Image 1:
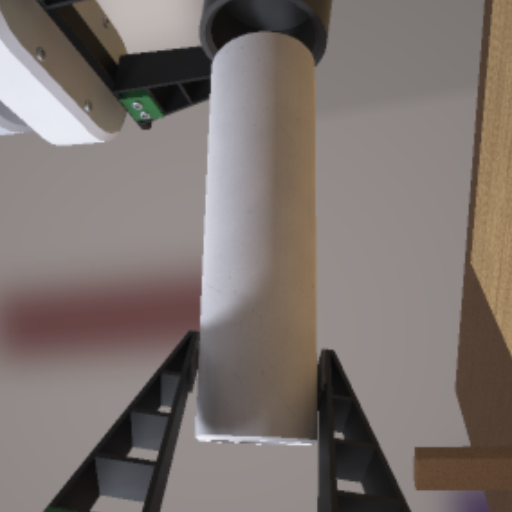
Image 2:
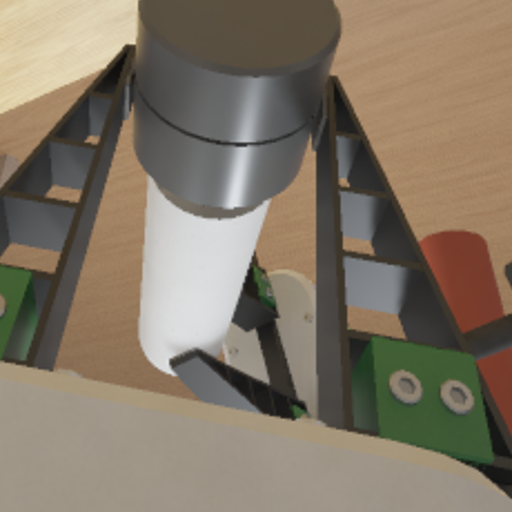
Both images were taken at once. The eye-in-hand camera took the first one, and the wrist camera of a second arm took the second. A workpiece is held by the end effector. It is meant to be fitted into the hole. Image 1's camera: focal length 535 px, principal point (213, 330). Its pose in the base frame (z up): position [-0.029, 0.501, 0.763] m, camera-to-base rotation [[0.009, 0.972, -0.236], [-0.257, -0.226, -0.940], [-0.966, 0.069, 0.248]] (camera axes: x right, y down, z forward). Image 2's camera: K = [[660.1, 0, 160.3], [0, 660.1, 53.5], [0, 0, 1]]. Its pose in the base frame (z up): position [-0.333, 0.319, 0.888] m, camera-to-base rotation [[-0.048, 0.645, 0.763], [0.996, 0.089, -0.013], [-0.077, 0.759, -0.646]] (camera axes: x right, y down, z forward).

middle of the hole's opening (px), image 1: (262, 41)
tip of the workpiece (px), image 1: (262, 71)
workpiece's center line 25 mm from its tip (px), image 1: (261, 132)
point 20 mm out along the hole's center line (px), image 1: (254, 89)
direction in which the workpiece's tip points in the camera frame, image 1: [0.04, -0.97, 0.23]
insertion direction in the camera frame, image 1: [0.15, -0.97, 0.19]
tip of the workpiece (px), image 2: (213, 161)
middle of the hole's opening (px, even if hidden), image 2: (217, 136)
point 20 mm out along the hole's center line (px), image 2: (209, 182)
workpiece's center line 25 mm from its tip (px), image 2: (205, 205)
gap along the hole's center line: 12.8 mm
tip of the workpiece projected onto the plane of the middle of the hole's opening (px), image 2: (218, 131)
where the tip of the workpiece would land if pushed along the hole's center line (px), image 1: (267, 40)
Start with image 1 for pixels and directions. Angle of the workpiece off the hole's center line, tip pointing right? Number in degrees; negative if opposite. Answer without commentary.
-6
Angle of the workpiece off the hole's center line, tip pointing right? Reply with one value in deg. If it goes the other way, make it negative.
-6
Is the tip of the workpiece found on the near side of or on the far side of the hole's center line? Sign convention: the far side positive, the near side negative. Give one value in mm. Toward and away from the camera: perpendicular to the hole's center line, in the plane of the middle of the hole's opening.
-0.8
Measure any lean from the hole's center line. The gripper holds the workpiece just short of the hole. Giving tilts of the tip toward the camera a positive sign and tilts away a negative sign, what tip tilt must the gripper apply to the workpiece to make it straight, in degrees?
+2°
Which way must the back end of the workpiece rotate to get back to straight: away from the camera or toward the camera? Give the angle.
Away from the camera, 2°
